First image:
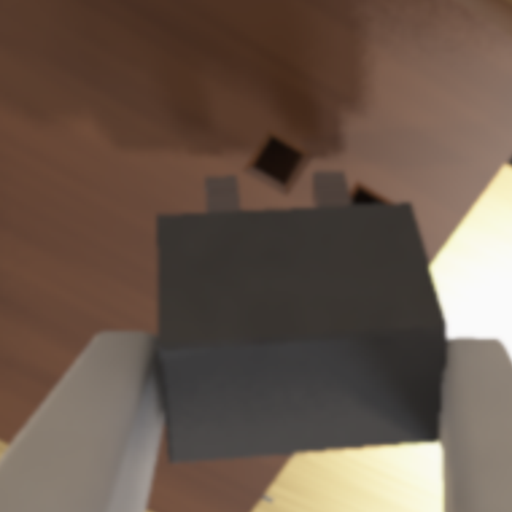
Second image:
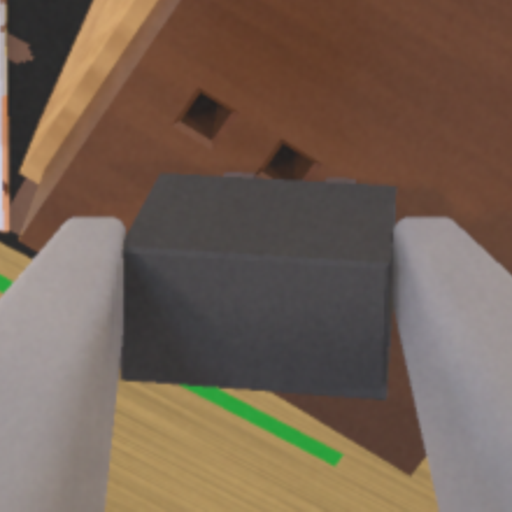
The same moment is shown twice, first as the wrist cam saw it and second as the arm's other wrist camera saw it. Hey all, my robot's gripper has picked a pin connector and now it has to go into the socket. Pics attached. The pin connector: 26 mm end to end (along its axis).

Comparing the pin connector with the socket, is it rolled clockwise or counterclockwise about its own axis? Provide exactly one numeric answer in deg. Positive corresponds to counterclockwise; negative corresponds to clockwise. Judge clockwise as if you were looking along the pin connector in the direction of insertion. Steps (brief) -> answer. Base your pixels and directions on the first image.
Across its tip, its midline runs from (205, 191) to (344, 184)
Matched to the socket, that would run from (214, 156) to (333, 217)
So it's rolled about 33° counterclockwise
Answer: +33

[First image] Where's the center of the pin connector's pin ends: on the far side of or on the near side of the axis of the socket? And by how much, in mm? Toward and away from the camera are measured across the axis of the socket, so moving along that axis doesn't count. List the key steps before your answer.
The first image: tip at (275, 187), socket at (322, 188)
The second image: tip at (290, 190), socket at (247, 144)
Let g be the gap along the axis, d the offset away from the first image's camera, and s the offset to the right in the first image
s ≈ -3.6 mm
In the first image it looks -0.2 mm out along the axis: 0.38 g + 0.92 d + 0.04 s = -0.2
In the second image it looks 3.2 mm out along the axis: 0.41 g - 0.91 d + 0.05 s = 3.2
Solving: g = 4.2 mm, d = -1.8 mm
Answer: 1.8 mm to the near side

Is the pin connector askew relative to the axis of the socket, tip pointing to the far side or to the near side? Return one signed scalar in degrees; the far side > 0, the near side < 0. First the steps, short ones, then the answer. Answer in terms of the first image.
If it were straight, the pin connector would be seen about 22° from end-on
It's seen about 29° from end-on
Its tail end leans 29 - 22 = 7° to the far side, so its tip points to the near side
Answer: -7

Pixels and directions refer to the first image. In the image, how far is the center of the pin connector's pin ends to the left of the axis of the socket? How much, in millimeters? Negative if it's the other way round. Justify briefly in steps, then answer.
Tip at (275, 187), socket at (322, 188)
Gap along the axis ≈ 4.3 mm
Pushed straight in, it lands at (276, 166)
Its miss has a component of 46.0 px left
Scale that way ≈ 12.82 px/mm
Offset = 46.0 / 12.82 = 3.6 mm
Answer: +3.6
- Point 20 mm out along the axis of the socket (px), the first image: (326, 304)
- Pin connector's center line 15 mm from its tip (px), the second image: (270, 260)
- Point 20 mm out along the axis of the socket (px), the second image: (237, 263)
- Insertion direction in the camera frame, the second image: [0.06, -0.25, 0.97]
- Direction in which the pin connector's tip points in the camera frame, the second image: [0.14, -0.13, 0.98]
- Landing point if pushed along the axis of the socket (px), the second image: (290, 166)
